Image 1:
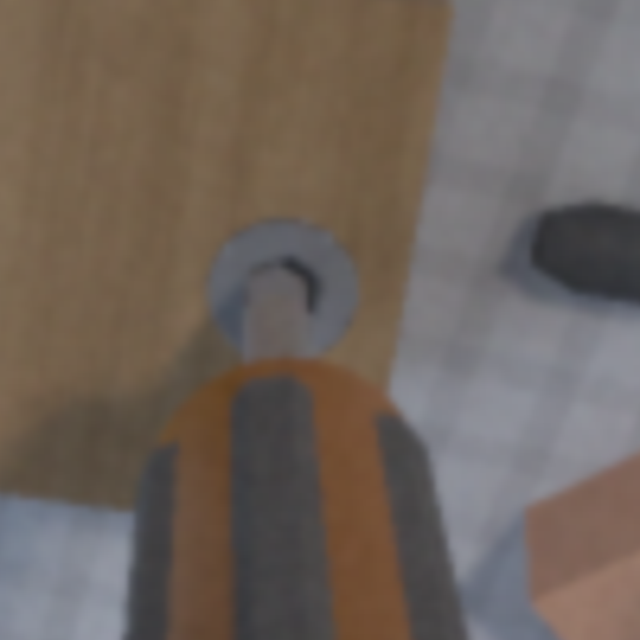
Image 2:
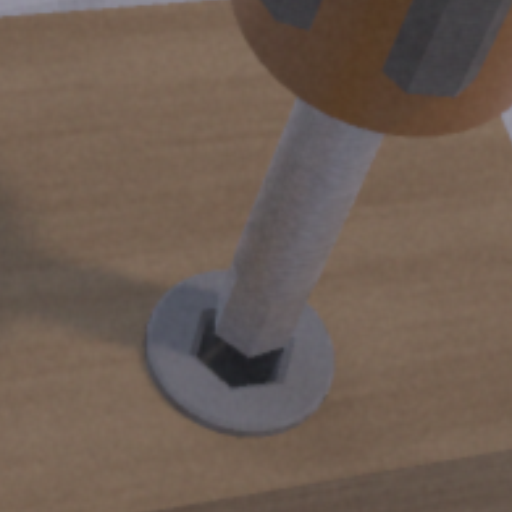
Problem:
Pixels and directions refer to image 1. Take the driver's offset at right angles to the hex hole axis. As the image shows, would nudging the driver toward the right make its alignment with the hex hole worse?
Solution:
No

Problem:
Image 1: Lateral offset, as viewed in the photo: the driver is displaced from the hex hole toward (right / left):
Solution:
Left

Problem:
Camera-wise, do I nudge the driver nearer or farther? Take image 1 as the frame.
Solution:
farther

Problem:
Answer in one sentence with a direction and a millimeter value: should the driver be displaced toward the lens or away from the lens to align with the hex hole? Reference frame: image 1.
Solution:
It should be displaced 0.6 mm away from the lens.

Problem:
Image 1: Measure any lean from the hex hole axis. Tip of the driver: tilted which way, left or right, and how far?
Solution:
2° to the left

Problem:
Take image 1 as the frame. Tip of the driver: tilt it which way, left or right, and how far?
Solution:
2° to the right

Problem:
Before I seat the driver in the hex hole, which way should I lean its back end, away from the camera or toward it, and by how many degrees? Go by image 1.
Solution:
Toward the camera, by 2 degrees.

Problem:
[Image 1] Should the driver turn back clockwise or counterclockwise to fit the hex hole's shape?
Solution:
clockwise

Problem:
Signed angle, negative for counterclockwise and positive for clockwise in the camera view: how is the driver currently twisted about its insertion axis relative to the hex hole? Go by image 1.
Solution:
-9°
